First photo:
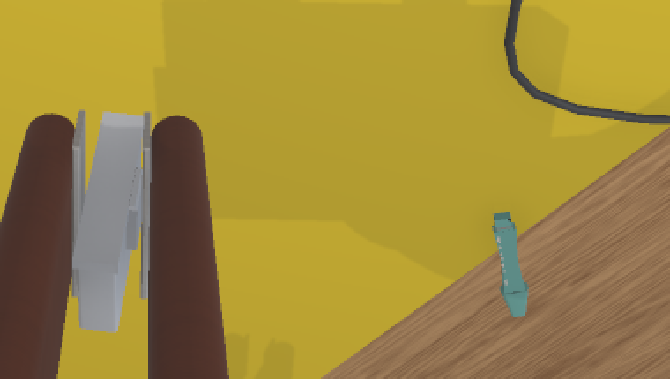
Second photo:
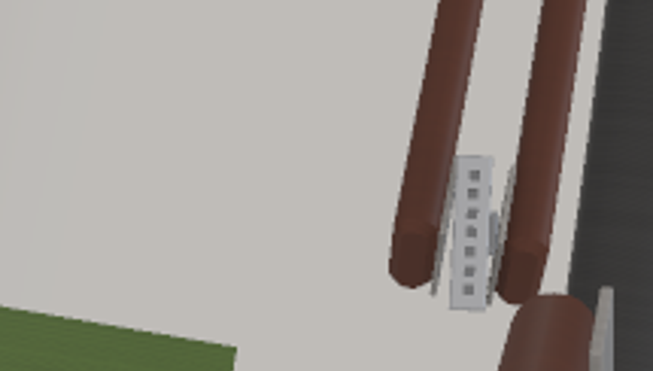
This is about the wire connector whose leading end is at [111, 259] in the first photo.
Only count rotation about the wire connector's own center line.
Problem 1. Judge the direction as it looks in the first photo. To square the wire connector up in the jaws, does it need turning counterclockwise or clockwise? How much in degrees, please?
counterclockwise, 7.0 deg

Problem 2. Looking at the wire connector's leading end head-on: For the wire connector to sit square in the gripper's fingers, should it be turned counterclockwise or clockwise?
clockwise

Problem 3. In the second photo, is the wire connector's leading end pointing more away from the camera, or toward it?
toward

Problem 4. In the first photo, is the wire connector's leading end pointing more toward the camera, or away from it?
away

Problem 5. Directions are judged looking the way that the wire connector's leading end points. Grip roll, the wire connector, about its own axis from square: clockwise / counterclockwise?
clockwise
